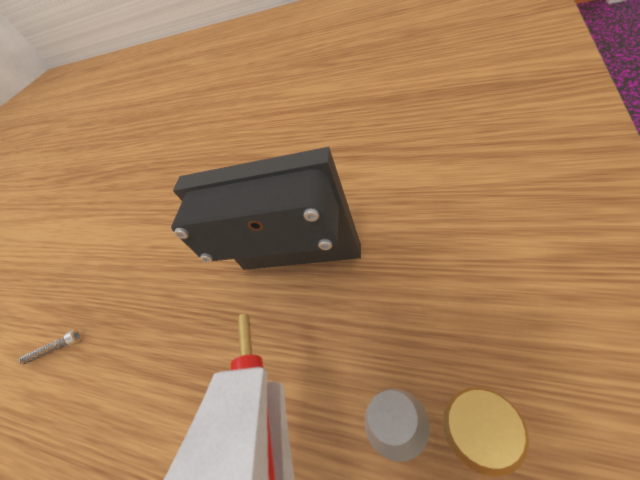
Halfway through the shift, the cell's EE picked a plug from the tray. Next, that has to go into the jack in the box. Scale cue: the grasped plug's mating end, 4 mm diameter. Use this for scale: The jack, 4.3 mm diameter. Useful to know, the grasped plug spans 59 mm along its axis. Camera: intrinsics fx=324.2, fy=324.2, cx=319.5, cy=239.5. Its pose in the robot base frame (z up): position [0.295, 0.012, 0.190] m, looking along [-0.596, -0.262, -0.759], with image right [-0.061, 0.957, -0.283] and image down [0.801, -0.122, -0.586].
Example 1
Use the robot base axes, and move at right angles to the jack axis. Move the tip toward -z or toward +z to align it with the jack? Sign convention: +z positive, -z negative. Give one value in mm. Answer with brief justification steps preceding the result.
Move to the right ≈ -3.4 mm, along [0.01, 0.84, -0.54]
Move away from the viewer ≈ -1.5 mm, along [-0.01, -0.54, -0.84]
z: -3.4 × -0.54 + -1.5 × -0.84 = 3.1 mm
Answer: +3.1
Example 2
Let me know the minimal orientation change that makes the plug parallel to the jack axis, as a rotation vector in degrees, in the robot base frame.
[0, 4, -19]
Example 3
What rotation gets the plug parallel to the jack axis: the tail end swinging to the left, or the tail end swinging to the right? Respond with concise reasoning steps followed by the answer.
Tip at x=243, y=315
10 mm back along its center line: x=245, y=340
If it were straight, that would be at x=237, y=342
The difference has a component of 6.9 px to the right
At about 2.96 px/mm, that's 6.9 / 2.96 = 2.3 mm
Its tail end leans asin(2.3 / 10) = 13° that way, so its tip points to the left
Answer: Left
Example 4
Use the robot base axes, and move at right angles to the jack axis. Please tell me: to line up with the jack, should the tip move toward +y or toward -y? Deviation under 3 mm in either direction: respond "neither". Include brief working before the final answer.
Move to the right ≈ -3.4 mm, along [0.01, 0.84, -0.54]
Move away from the viewer ≈ -1.5 mm, along [-0.01, -0.54, -0.84]
y: -3.4 × 0.84 + -1.5 × -0.54 = -2.0 mm
Answer: neither
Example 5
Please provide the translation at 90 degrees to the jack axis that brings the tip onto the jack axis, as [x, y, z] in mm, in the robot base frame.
[0.0, -2.1, 3.1]
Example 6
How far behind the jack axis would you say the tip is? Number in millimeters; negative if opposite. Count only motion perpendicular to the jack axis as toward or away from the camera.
+1.5
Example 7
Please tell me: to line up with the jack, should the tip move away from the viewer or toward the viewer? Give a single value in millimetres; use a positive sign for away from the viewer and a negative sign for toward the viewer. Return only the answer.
-1.5
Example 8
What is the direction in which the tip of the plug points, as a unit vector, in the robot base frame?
[-0.95, -0.31, -0.07]
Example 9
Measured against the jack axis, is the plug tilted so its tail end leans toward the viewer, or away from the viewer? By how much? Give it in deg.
Toward, 14 degrees
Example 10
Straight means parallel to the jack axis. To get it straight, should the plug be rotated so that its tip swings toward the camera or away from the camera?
Toward the camera
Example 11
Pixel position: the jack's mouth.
x=255, y=225
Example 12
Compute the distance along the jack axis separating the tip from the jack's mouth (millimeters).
39.9 mm
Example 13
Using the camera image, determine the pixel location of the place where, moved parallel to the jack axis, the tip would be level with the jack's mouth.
x=262, y=229
